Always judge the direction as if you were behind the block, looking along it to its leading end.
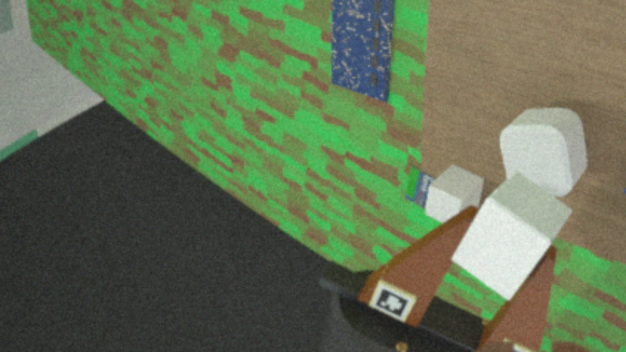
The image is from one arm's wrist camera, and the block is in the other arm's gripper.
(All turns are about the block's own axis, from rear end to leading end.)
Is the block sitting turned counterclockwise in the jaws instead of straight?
Yes

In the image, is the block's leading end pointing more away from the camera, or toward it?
Toward
